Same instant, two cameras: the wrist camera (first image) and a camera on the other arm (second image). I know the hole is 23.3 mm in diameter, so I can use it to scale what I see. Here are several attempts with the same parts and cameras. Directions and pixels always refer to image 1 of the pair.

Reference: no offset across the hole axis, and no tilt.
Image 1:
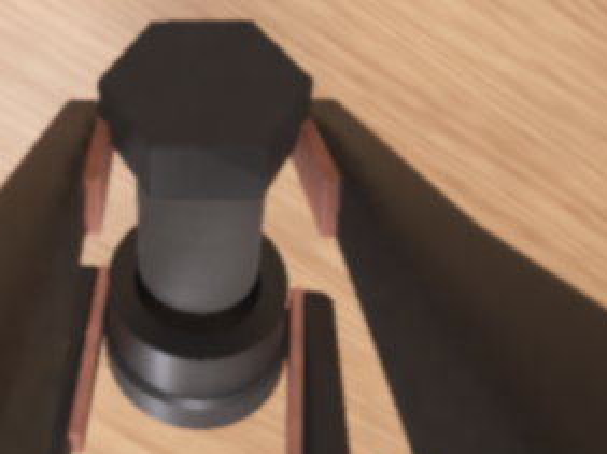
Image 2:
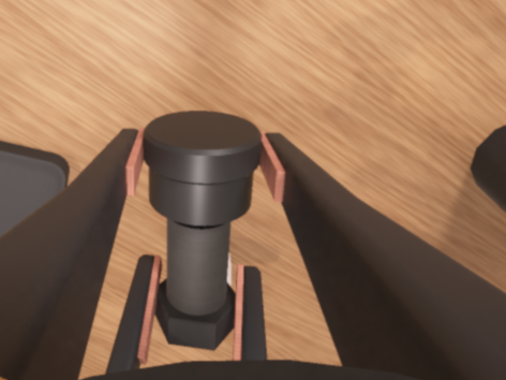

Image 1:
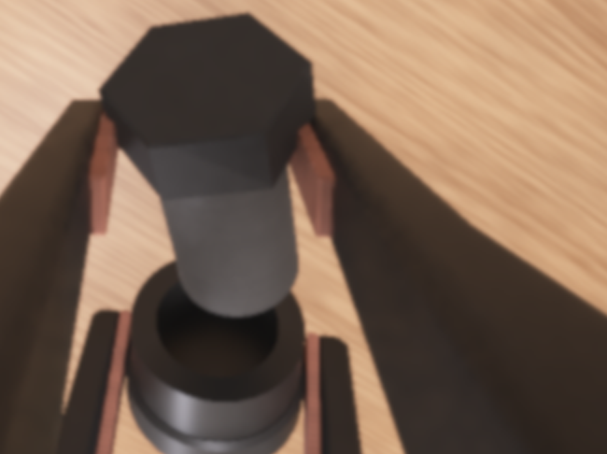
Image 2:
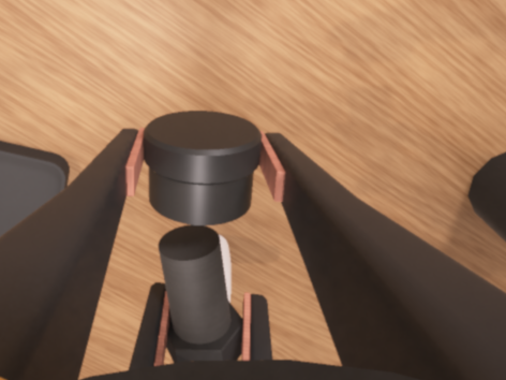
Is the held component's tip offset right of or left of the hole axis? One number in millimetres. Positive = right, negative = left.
3.1
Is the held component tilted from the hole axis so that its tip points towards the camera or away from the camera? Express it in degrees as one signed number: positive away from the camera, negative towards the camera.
2
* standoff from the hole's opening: 17.5 mm
